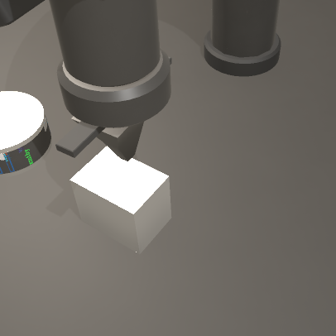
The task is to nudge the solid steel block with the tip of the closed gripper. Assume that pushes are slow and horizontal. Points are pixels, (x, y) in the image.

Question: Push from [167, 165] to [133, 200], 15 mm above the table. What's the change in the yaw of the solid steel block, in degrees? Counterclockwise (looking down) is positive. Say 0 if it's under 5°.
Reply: 0
